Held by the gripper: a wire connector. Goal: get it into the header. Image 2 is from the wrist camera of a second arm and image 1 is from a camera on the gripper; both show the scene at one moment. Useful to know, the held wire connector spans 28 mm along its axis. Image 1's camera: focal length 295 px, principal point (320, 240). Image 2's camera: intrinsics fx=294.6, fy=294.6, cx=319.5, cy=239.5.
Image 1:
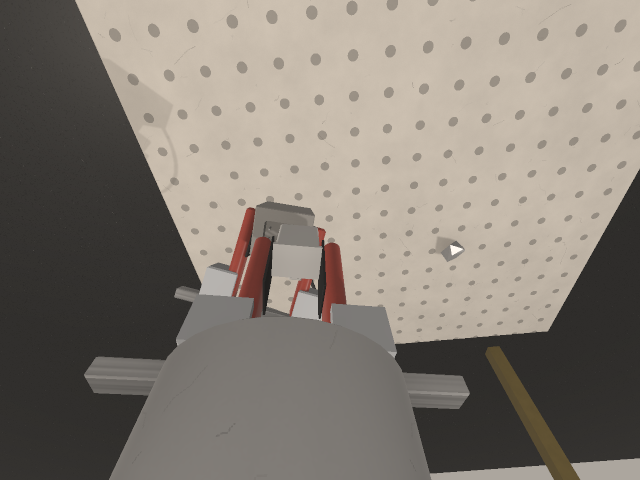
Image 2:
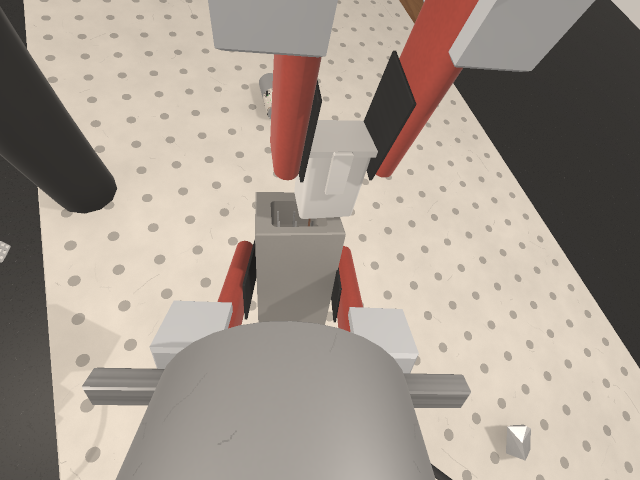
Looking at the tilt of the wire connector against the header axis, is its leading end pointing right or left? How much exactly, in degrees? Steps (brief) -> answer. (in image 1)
Leading end at (298, 238)
20 mm back along its center line: (297, 254)
If it were straight, that would be at (298, 245)
The difference has a component of 1.5 px left
At about 2.25 px/mm, that's 1.5 / 2.25 = 0.7 mm
Its tail end leans asin(0.7 / 20) = 2° that way, so its leading end points right
Final answer: 2° right

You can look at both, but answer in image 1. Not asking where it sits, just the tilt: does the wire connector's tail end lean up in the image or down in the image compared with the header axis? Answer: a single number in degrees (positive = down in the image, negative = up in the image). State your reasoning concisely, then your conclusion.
Leading end at (298, 238)
20 mm back along its center line: (297, 254)
If it were straight, that would be at (298, 245)
The difference has a component of 8.7 px down in the image
At about 2.2 px/mm, that's 8.7 / 2.2 = 4.0 mm
Its tail end leans asin(4.0 / 20) = 12° that way, so its leading end points up in the image
Final answer: 12

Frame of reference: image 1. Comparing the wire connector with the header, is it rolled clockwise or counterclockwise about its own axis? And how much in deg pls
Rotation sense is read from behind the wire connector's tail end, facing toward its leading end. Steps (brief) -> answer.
Across its leading end, its midline runs from (279, 237) to (316, 240)
Matched to the header, that would run from (280, 235) to (316, 241)
So it's rolled about 4° counterclockwise
Final answer: 4° counterclockwise
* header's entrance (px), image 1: (281, 237)
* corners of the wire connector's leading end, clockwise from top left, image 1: (280, 223), (318, 226), (315, 253), (279, 250)
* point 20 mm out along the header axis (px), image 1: (279, 244)
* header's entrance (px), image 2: (298, 213)
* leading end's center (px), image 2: (322, 203)
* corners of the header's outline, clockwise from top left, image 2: (270, 201), (321, 201), (328, 226), (271, 226)
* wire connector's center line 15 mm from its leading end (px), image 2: (329, 170)
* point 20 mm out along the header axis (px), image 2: (302, 162)
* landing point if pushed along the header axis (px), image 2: (321, 211)
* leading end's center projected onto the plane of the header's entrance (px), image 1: (298, 237)

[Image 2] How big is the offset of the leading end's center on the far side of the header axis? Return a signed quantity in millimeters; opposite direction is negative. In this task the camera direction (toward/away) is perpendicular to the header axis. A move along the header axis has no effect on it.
3.0

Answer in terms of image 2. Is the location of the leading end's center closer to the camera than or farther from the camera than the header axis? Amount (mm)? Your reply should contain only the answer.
3.0 mm farther
